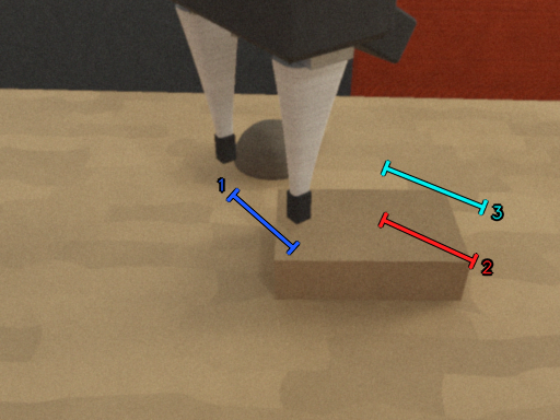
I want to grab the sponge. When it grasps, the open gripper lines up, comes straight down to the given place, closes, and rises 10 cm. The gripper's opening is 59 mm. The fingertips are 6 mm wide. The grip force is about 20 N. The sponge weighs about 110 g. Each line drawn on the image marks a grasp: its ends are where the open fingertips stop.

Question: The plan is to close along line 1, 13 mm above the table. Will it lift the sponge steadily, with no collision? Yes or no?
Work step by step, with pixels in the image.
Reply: Open fingertips: [232, 195] and [293, 247]
Way in: a finger hits the sponge at [288, 233].
Answer: No
